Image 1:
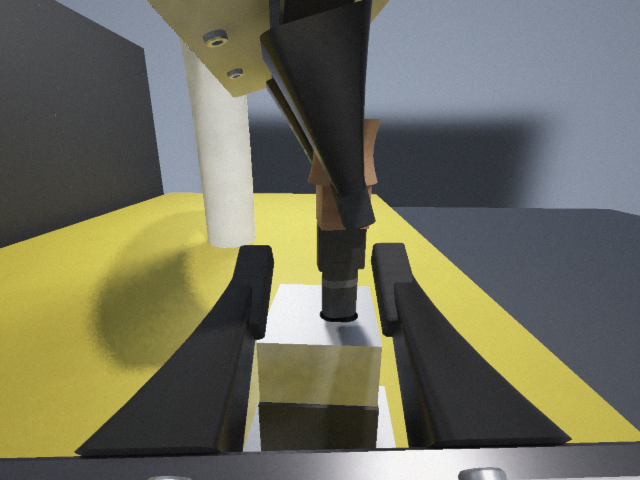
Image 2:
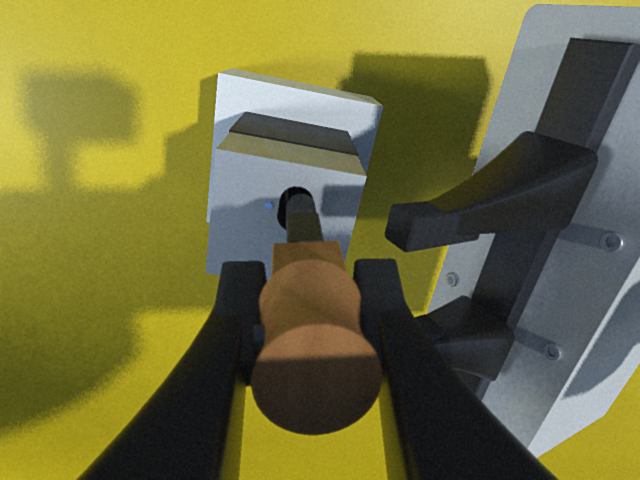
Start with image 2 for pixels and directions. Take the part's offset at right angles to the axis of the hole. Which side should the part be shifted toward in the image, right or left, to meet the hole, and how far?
Left, 1.7 mm
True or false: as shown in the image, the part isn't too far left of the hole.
True
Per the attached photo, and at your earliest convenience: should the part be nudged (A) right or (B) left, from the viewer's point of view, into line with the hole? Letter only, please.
B
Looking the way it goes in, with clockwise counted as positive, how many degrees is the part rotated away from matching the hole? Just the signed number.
-11.4
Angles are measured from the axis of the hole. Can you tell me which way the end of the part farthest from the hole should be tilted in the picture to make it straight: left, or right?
Left
